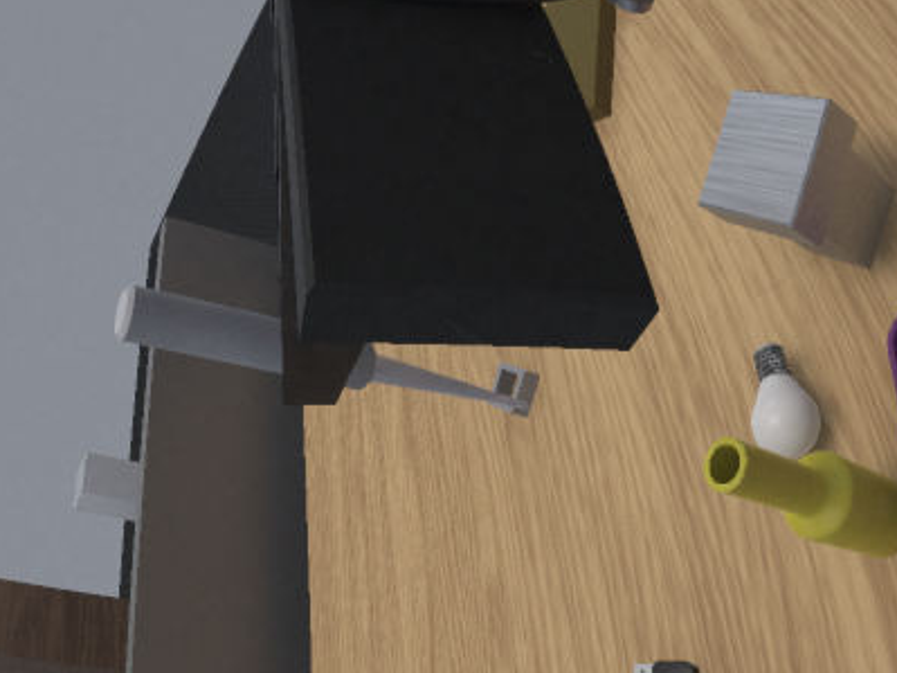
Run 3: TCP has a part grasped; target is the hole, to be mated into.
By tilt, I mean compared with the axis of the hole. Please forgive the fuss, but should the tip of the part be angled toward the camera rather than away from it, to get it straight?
Yes
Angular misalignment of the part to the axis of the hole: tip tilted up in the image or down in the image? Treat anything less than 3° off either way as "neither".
neither
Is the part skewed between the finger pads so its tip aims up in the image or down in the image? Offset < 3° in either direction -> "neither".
neither
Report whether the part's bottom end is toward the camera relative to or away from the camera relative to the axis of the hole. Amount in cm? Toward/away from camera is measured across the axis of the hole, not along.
Away, 0.55 cm
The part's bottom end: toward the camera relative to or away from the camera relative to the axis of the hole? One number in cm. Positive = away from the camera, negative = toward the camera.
0.55
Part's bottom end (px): (529, 406)
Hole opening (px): (724, 464)
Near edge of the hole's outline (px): (738, 468)
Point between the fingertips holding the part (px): (306, 367)
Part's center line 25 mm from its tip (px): (440, 383)
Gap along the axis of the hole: 6.62 cm
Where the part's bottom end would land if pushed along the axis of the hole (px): (709, 461)
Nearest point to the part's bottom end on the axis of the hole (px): (544, 407)
